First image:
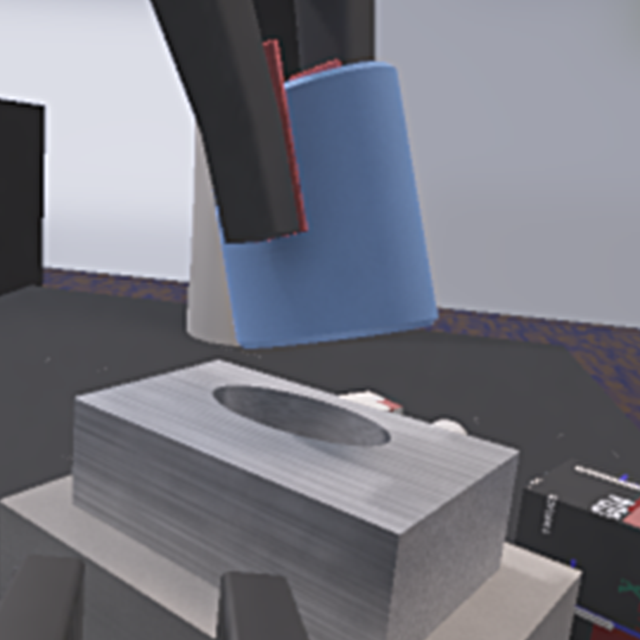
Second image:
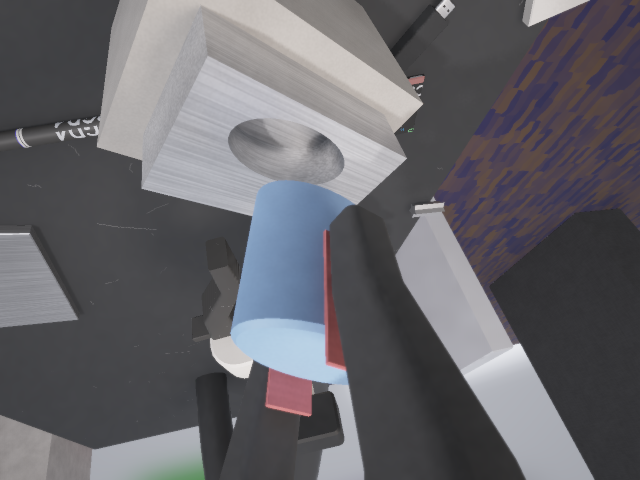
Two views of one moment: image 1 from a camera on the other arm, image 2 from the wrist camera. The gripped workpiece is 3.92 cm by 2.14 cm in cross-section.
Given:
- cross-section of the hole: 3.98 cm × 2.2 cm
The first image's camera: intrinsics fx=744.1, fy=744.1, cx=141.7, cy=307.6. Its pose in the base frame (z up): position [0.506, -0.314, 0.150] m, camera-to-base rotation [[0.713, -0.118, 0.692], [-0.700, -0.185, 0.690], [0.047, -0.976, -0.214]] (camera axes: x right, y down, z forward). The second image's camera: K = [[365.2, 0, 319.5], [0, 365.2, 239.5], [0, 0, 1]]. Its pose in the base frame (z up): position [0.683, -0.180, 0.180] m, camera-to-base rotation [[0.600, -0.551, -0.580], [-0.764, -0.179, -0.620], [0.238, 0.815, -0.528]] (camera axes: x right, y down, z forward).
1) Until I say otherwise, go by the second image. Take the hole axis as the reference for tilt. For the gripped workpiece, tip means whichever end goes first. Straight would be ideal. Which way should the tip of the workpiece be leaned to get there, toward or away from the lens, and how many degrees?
Toward the lens, 14°
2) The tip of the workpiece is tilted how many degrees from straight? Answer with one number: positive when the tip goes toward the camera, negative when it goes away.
-14°
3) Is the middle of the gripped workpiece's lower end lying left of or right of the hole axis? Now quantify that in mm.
Right, 2.8 mm
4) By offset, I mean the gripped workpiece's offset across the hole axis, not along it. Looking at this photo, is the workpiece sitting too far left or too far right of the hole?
It's sitting too far right.
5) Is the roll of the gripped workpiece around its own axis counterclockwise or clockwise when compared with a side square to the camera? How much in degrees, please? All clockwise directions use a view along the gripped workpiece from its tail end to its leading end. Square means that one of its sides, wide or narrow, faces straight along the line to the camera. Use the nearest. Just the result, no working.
Clockwise, 33 degrees
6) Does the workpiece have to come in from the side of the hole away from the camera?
Yes
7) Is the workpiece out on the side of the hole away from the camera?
Yes
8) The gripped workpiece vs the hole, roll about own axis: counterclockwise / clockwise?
Counterclockwise
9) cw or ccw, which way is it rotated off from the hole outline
ccw
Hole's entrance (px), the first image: (295, 412)
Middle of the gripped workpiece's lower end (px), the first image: (330, 336)
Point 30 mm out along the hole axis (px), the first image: (309, 264)
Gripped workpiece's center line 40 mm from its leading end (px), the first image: (295, 122)
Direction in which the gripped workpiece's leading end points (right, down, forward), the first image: [0.16, 0.99, -0.02]
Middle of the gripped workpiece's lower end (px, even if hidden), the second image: (319, 216)
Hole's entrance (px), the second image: (291, 155)
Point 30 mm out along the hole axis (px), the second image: (314, 236)
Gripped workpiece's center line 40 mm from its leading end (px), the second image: (319, 339)
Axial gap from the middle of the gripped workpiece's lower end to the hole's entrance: 18.1 mm
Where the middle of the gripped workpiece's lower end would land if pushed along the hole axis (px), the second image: (305, 172)
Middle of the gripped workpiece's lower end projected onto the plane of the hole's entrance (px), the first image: (321, 429)
